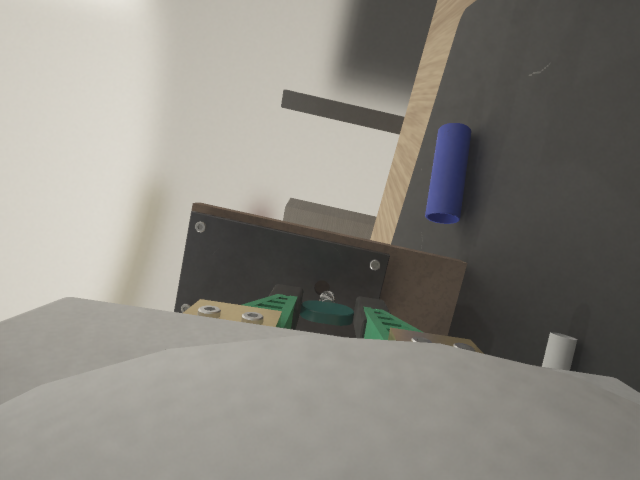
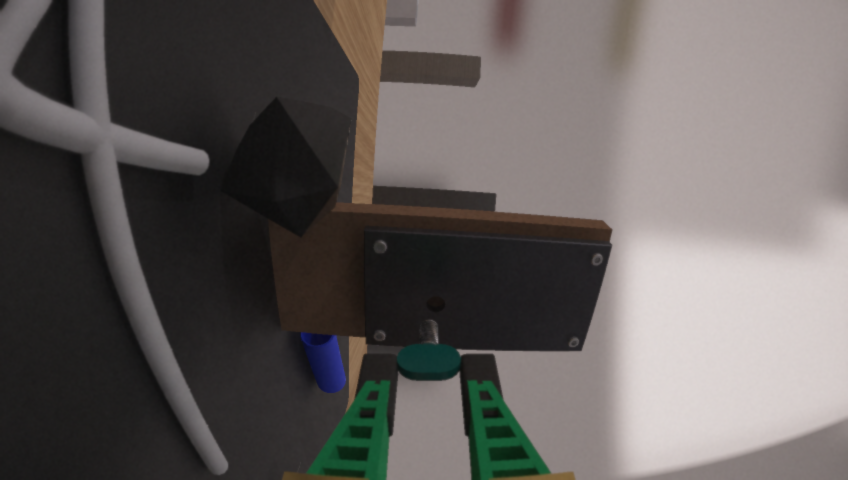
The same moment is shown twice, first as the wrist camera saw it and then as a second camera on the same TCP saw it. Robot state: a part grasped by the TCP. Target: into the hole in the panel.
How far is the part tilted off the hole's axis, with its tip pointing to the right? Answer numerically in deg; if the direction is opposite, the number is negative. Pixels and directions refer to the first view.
0.0

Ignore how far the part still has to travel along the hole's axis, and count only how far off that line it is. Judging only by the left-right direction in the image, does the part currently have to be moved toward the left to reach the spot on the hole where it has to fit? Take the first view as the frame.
Yes
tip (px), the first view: (327, 297)
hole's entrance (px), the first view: (321, 287)
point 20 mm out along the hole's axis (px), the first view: (320, 301)
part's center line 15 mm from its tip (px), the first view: (327, 309)
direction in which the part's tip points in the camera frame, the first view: [0.00, -0.13, 0.99]
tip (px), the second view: (428, 326)
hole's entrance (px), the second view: (435, 304)
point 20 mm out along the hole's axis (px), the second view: (436, 338)
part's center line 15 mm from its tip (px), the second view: (428, 355)
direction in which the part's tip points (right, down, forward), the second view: [0.00, -0.42, 0.91]
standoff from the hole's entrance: 14 mm
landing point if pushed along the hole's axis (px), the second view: (428, 304)
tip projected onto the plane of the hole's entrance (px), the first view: (327, 288)

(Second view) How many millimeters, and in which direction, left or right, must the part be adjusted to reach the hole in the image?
2 mm, right

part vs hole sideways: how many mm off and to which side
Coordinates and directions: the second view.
2 mm, left
